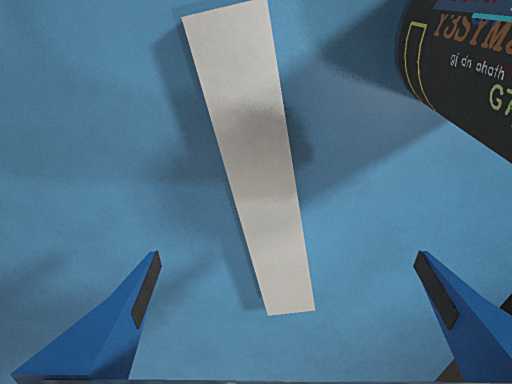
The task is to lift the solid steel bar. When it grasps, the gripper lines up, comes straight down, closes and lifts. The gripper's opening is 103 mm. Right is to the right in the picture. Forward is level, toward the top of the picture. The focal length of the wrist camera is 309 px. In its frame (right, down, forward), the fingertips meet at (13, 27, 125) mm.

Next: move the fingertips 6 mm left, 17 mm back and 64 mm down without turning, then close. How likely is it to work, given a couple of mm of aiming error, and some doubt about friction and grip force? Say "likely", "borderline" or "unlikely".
borderline
